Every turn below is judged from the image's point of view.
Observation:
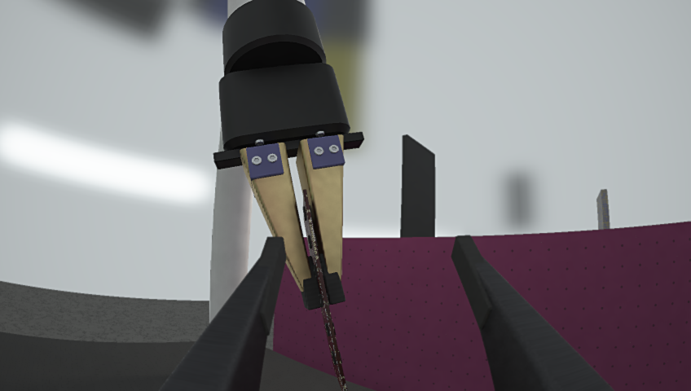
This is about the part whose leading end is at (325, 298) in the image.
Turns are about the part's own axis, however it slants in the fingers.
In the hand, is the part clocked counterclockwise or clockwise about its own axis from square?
clockwise
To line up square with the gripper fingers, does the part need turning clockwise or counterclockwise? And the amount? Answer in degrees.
counterclockwise, 2 degrees
